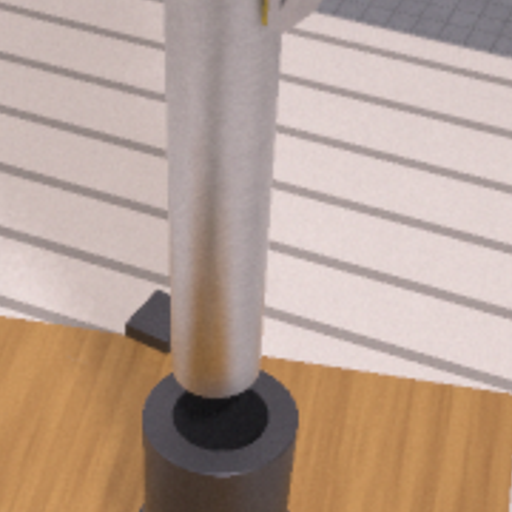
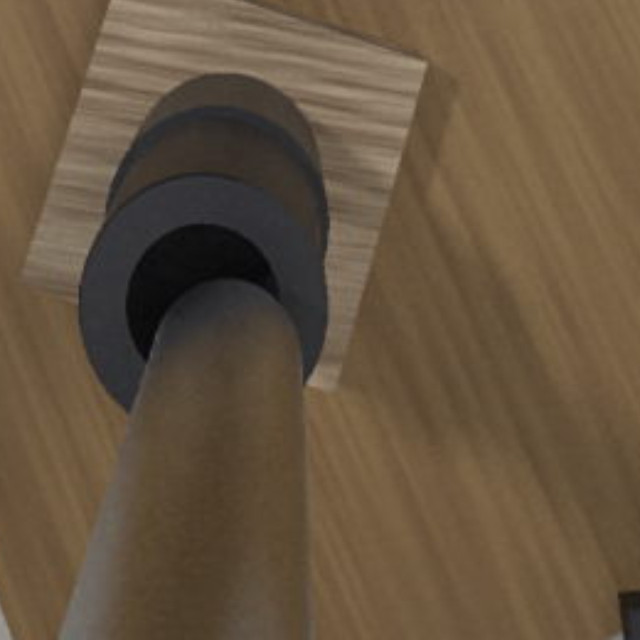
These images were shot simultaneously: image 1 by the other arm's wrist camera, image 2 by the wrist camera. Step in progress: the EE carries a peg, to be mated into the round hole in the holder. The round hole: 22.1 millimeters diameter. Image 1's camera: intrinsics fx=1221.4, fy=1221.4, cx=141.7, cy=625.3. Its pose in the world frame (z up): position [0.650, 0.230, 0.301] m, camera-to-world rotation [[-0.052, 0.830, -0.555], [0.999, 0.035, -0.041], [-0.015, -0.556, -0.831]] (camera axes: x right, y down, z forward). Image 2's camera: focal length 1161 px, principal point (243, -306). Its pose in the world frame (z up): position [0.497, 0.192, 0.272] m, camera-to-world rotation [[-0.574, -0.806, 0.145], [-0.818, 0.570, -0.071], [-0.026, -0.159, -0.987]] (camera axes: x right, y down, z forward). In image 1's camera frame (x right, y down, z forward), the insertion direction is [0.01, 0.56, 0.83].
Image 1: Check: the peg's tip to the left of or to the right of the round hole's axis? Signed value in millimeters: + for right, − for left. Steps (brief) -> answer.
Tip at (215, 364), round hole at (220, 415)
Gap along the axis ≈ 11.3 mm
Pushed straight in, it lands at (214, 400)
Its miss has a component of 7.1 px left
Scale that way ≈ 4.37 px/mm
Offset = 7.1 / 4.37 = 1.6 mm
Answer: -1.6
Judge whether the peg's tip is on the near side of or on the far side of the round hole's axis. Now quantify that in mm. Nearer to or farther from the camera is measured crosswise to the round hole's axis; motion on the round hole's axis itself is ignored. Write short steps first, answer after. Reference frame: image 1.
Image 1: tip at (215, 364), round hole at (220, 415)
Image 2: tip at (226, 359), round hole at (202, 305)
Let g be the gap along the axis, d the offset away from image 1's camera, and s the offset to the right in image 1
s ≈ -1.6 mm
In image 1 it looks 11.1 mm out along the axis: 0.69 g + 0.72 d = 11.1
In image 2 it looks 4.3 mm across the axis (right is positive): 0.69 d - 0.72 s = 4.3
Solving: g = 11.3 mm, d = 4.6 mm
Answer: far side, 4.6 mm
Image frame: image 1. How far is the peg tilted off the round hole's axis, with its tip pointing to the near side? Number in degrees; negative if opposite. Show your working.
If it were straight, the peg would be seen about 46° from end-on
It's seen about 43° from end-on
Its rear end leans 46 - 43 = 3° to the near side, so its tip points to the far side
Answer: -3
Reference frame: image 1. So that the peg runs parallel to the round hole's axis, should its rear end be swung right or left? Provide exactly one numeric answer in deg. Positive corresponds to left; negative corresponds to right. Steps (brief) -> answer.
Tip at (215, 364)
50 mm back along its center line: (219, 177)
If it were straight, that would be at (225, 170)
The difference has a component of 5.1 px left
At about 5.32 px/mm, that's 5.1 / 5.32 = 1.0 mm
Its rear end leans asin(1.0 / 50) = 1° that way, so its tip points right
Answer: -1
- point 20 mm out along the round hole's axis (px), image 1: (224, 349)
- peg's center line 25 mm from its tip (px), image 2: (216, 439)
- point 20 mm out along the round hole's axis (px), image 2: (193, 363)
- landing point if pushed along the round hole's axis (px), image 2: (230, 327)
